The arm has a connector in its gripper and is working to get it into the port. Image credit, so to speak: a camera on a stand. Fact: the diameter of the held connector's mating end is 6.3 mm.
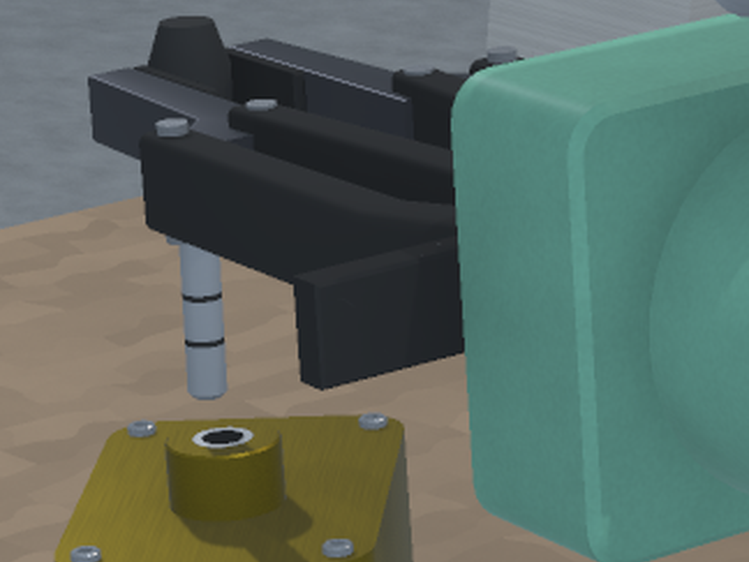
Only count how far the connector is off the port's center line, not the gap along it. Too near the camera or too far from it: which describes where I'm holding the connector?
Too far from it.

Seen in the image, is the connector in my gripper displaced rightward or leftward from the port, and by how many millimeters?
Leftward, 2 mm

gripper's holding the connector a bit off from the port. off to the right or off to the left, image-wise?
to the left
